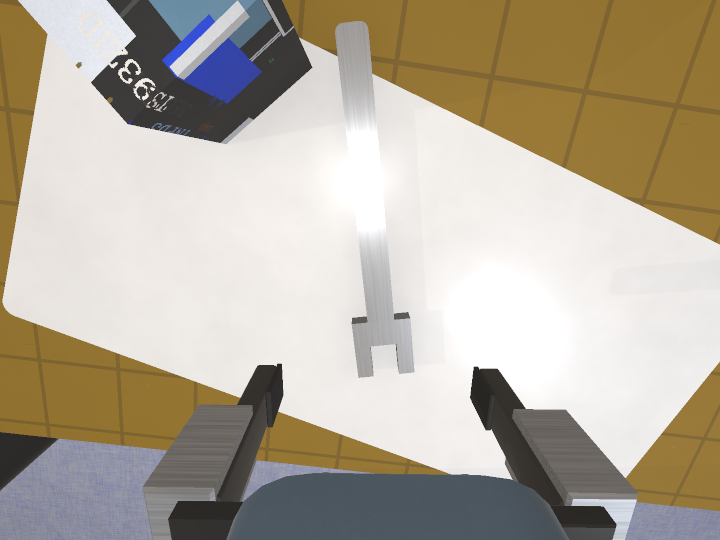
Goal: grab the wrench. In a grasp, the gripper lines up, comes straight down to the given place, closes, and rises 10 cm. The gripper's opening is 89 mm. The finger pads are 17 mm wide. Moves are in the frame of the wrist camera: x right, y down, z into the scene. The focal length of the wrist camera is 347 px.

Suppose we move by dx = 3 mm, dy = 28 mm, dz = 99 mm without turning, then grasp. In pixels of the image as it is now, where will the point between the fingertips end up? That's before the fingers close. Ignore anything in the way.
(375, 375)

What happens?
It swings in the fingers, since they grip too far from its center of mass.
